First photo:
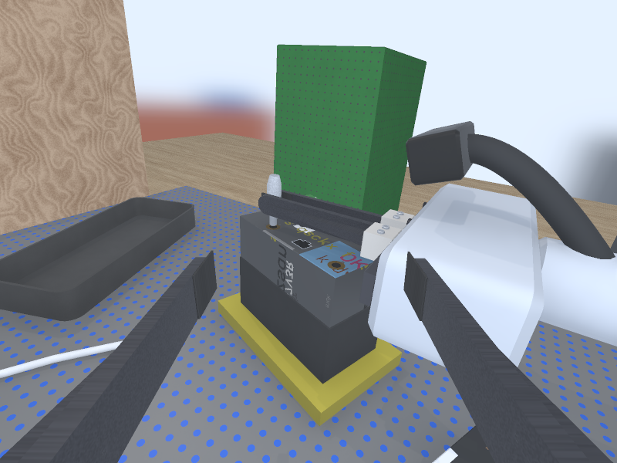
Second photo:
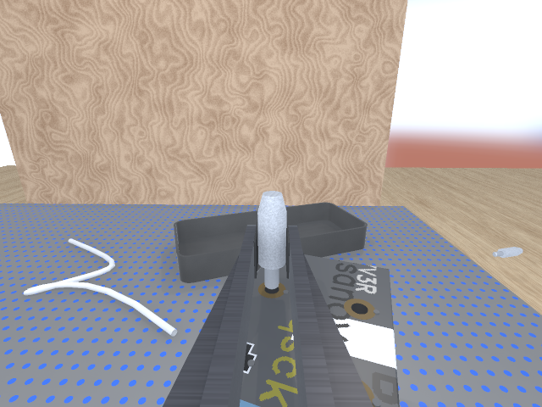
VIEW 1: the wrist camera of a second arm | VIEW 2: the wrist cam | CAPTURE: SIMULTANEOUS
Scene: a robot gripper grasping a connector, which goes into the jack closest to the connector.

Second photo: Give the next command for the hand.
It's lined up and straight, so push it straight in.
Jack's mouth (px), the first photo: (273, 226)
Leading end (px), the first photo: (273, 225)
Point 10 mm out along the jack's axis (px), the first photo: (273, 214)
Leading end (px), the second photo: (271, 286)
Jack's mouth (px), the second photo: (271, 289)
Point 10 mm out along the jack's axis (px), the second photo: (271, 267)
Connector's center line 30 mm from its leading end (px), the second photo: (272, 215)
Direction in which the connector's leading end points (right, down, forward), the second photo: [0.00, 0.94, 0.33]
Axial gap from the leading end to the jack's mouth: 1.3 mm
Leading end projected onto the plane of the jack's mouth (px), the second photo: (271, 289)
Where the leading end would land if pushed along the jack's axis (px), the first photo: (273, 226)
